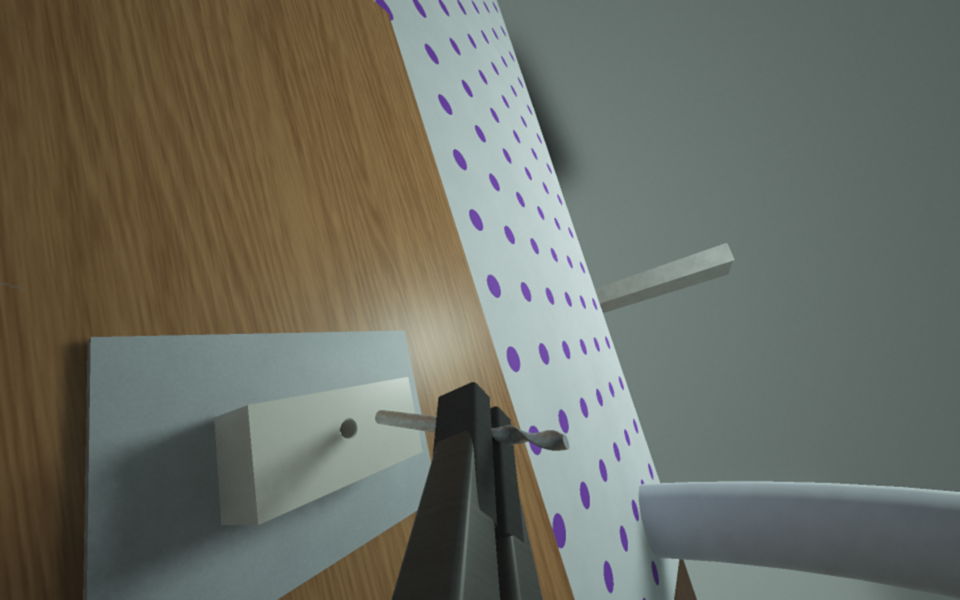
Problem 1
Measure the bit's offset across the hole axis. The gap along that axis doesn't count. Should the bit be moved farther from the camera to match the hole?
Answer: No
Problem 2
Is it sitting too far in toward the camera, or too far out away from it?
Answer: Too far out away from it
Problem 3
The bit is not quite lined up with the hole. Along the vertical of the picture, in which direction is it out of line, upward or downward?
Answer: Upward
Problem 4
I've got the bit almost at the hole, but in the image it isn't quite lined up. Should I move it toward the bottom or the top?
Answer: bottom
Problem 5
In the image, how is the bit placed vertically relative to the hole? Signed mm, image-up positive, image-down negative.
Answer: +1 mm
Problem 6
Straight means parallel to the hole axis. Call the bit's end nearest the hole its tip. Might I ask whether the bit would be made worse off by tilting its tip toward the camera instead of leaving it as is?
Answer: No
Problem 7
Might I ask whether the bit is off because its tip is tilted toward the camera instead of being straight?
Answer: No
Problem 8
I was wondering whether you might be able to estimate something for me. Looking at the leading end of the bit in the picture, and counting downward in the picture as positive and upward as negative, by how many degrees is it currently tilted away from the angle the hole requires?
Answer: -13°
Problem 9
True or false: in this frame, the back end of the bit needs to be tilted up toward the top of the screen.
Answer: True
